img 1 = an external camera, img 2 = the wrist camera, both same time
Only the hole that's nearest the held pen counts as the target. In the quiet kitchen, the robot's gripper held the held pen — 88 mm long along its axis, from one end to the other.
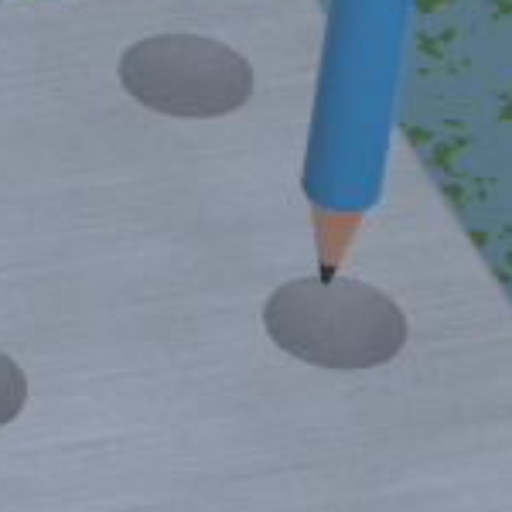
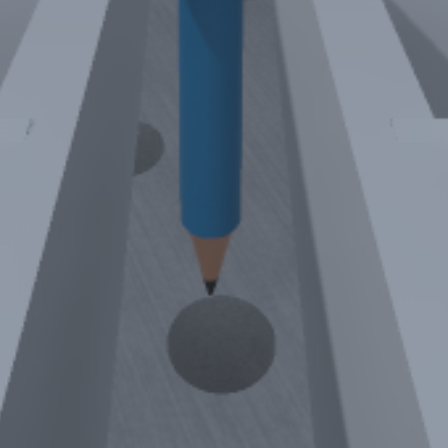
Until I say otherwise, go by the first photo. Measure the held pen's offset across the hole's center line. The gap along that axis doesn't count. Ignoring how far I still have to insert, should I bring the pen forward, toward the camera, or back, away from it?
I should bring it back.

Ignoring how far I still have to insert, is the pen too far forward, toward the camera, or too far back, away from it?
It's too far forward.

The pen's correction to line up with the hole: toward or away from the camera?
Away

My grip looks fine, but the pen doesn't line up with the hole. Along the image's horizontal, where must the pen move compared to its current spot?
To the right of it.

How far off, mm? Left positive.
1 mm
